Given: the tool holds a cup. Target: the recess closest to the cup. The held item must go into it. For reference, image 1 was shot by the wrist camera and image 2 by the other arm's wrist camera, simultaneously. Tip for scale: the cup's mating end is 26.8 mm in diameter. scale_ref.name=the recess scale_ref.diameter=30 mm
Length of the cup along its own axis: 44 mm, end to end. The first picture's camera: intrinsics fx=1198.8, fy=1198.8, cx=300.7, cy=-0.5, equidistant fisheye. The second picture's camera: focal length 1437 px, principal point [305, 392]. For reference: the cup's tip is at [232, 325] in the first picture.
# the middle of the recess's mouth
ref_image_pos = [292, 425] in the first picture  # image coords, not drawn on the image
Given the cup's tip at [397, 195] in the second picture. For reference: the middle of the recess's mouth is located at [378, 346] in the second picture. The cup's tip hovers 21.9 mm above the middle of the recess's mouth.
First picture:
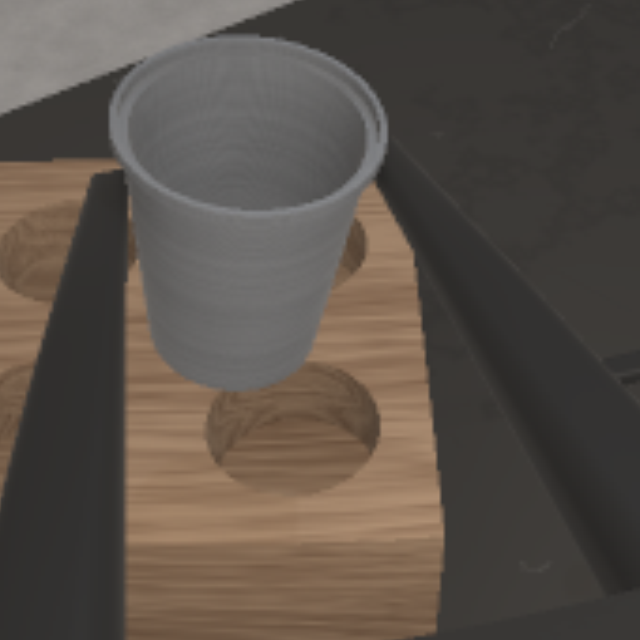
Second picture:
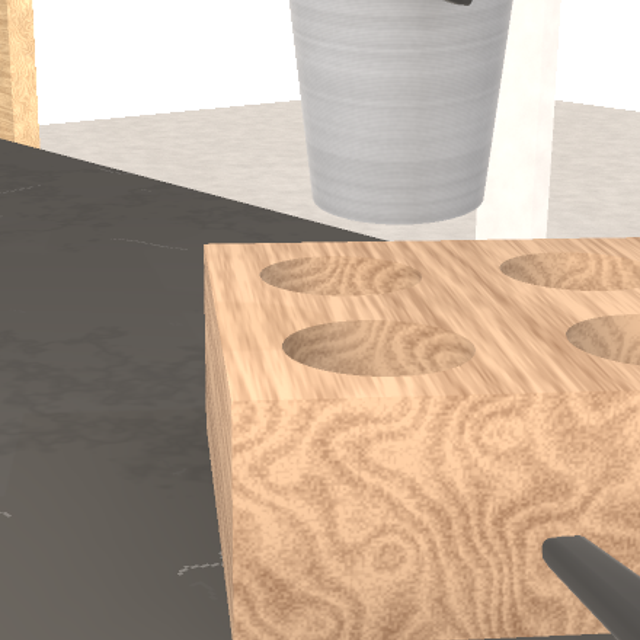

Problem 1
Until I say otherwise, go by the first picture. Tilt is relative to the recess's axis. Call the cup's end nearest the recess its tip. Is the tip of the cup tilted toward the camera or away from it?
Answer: away

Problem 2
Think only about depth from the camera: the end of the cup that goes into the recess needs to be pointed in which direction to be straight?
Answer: Toward the camera

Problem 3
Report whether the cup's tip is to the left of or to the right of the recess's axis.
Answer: left

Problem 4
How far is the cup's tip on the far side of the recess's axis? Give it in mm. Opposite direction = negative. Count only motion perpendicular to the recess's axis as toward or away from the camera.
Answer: +5

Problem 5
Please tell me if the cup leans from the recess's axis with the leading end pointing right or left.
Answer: left
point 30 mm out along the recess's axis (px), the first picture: [283, 306]
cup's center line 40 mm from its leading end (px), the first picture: [247, 139]
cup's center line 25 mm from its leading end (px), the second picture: [400, 34]
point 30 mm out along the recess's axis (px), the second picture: [383, 153]
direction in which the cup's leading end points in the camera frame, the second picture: [0.02, 0.89, 0.45]
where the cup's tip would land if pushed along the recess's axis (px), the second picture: [393, 330]
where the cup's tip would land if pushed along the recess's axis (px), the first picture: [242, 409]
